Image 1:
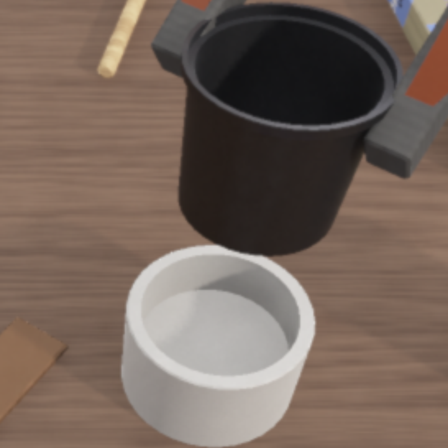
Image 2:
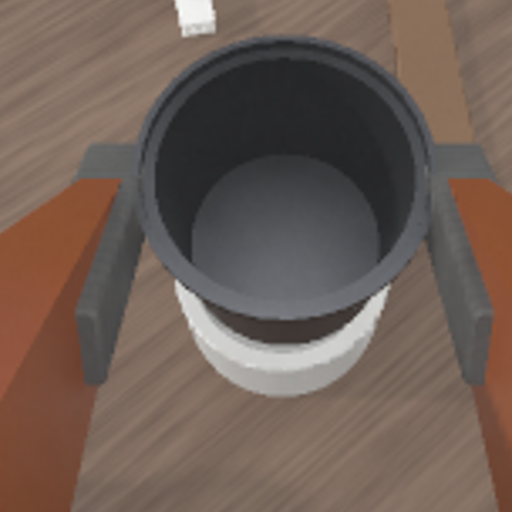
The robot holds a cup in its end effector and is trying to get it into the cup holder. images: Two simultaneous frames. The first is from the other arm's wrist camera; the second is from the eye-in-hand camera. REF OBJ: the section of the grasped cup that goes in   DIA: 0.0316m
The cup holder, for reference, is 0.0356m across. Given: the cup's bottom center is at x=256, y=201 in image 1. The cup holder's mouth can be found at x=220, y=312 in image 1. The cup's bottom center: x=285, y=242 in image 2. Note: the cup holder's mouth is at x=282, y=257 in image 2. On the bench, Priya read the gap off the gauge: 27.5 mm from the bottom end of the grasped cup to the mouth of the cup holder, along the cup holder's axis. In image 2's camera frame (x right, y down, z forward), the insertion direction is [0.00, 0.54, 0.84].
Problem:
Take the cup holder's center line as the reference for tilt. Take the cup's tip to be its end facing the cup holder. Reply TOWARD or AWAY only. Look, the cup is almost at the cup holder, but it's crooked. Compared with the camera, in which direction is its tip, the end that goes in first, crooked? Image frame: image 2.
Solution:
AWAY
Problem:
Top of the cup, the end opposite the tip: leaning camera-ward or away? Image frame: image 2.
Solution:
Camera-ward
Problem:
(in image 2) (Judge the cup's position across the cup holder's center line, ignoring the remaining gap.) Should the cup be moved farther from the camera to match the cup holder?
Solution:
Yes
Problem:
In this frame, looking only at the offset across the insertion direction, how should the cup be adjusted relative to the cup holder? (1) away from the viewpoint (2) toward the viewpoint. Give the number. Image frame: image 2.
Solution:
1
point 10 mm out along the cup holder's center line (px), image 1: x=226, y=281
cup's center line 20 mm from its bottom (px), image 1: x=277, y=116
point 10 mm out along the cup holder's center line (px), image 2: x=282, y=239
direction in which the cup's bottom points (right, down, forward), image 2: [0.00, 0.51, 0.86]
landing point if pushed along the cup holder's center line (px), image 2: x=285, y=293
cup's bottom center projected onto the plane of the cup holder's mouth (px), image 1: x=234, y=292
